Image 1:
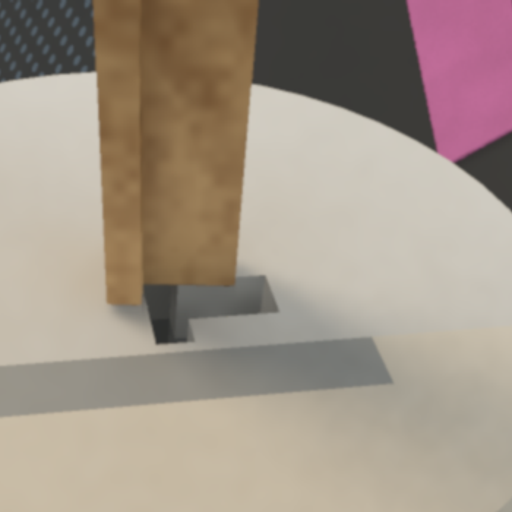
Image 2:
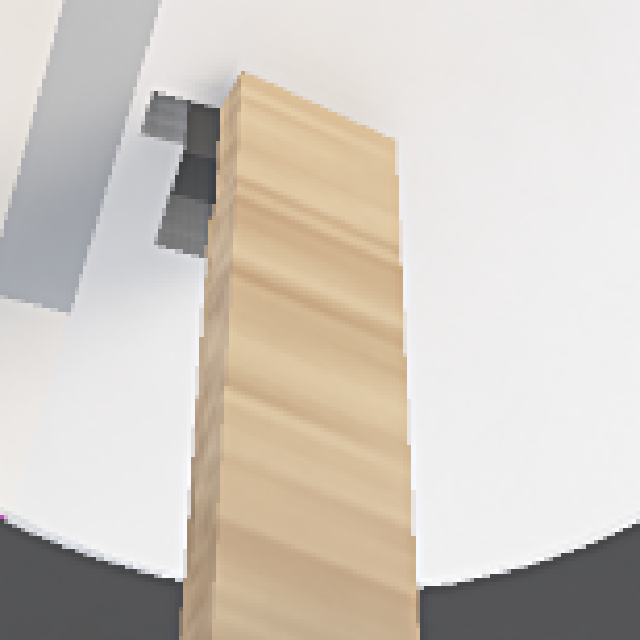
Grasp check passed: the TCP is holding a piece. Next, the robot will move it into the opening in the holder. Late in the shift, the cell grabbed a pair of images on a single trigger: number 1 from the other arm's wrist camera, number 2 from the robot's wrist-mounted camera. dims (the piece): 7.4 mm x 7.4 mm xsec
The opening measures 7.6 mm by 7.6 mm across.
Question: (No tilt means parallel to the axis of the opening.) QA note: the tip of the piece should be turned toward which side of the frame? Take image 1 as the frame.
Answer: Left

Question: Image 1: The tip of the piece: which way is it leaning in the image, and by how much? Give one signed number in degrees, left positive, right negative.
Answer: -2°

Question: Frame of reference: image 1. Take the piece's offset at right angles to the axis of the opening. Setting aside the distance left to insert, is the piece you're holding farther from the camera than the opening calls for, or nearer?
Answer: Farther

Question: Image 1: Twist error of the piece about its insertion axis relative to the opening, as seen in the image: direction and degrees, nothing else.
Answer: clockwise 11°

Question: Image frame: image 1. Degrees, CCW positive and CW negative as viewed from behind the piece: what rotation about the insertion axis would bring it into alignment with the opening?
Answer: 11°

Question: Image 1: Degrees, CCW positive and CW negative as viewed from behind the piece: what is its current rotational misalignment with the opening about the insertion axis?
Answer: -11°

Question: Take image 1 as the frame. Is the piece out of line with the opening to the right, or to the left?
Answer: left

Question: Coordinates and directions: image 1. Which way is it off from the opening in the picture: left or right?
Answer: Left

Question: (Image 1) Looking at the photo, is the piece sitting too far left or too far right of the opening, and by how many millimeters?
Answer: Too far left, 2.3 mm
